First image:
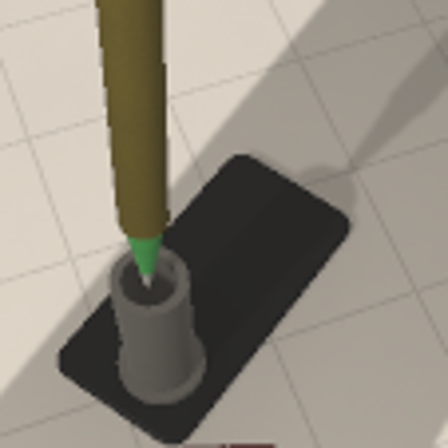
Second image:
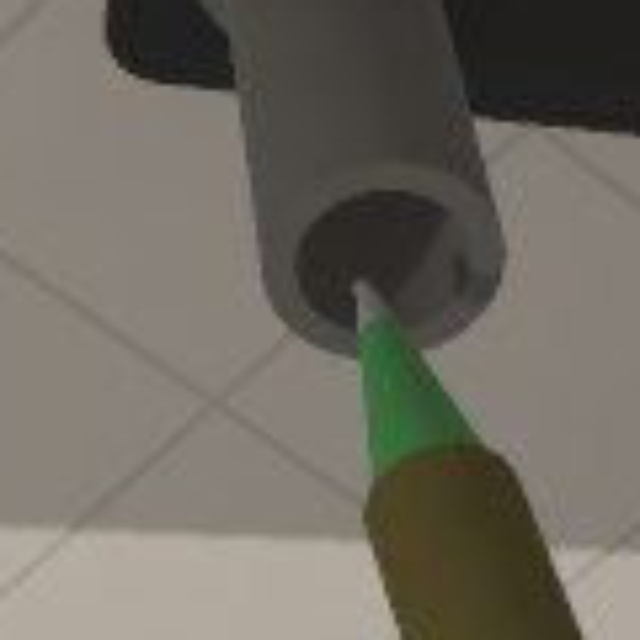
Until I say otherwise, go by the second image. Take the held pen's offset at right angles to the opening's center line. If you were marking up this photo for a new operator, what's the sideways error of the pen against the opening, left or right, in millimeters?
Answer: Left, 1 mm

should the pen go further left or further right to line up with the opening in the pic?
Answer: further right

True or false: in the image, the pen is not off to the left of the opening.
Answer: False

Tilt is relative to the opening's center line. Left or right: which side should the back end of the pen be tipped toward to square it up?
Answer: Left

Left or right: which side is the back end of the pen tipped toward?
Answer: Right

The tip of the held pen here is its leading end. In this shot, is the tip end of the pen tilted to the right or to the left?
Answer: It's tilted to the left.
